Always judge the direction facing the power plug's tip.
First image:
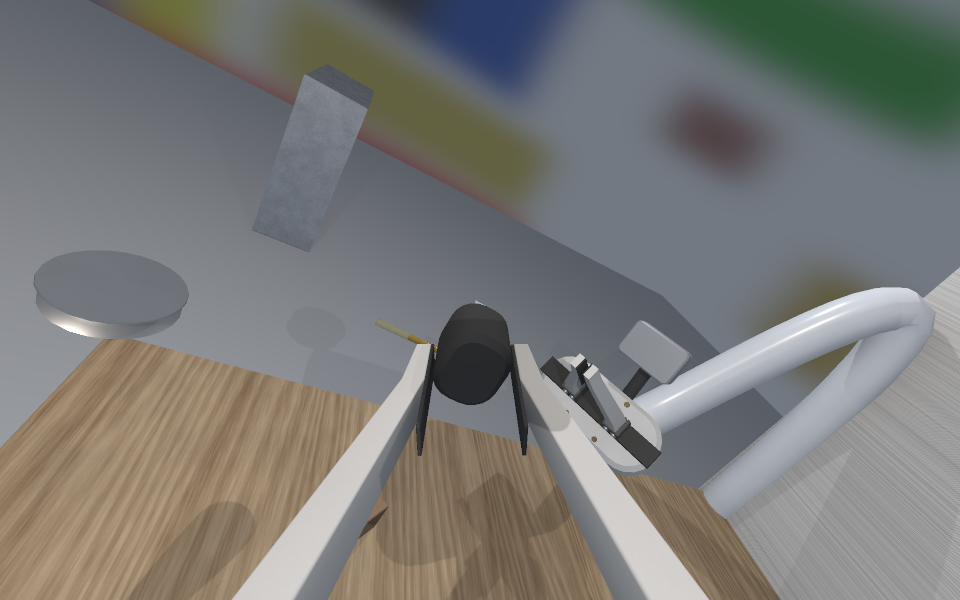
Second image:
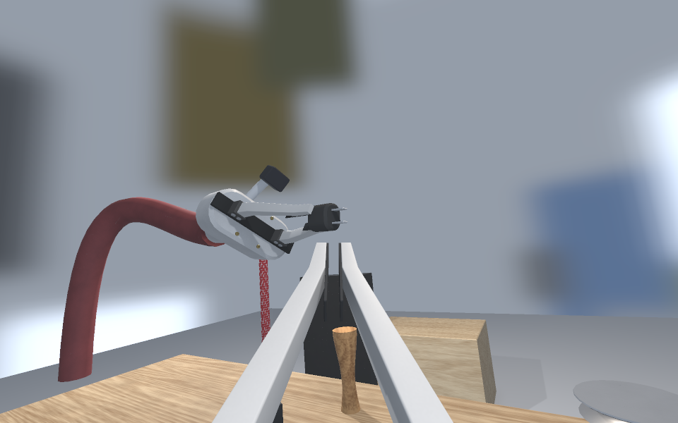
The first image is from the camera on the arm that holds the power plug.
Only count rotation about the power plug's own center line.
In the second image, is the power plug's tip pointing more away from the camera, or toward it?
toward
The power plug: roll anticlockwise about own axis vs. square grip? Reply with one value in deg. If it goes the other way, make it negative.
+29
